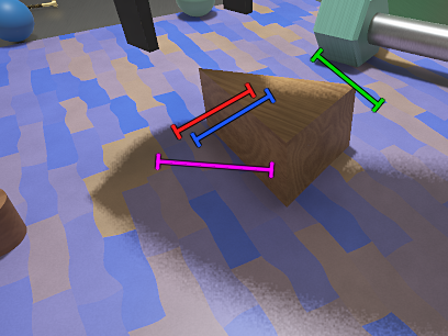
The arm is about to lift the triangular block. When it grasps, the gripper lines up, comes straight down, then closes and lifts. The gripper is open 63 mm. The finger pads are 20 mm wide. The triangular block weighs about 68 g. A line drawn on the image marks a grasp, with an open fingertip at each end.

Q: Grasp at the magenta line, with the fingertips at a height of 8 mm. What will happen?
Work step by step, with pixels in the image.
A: Open fingertips: (158, 161) and (271, 169)
Way in: a finger hits the triangular block at (283, 108).
Answer: A finger hits the triangular block on the way in.
